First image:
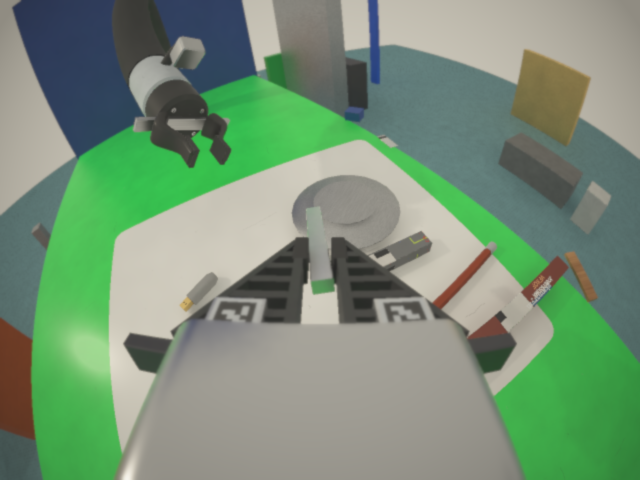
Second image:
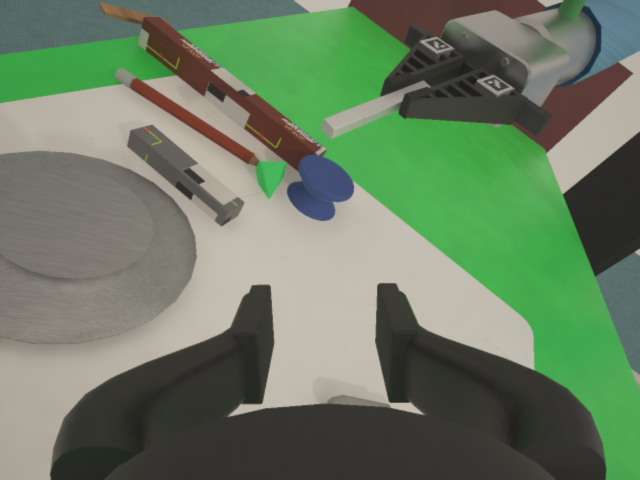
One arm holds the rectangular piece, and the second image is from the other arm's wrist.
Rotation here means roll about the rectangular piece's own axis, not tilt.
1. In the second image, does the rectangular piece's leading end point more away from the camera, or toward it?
Toward

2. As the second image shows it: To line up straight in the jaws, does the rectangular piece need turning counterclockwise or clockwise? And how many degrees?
Counterclockwise, 8 deg
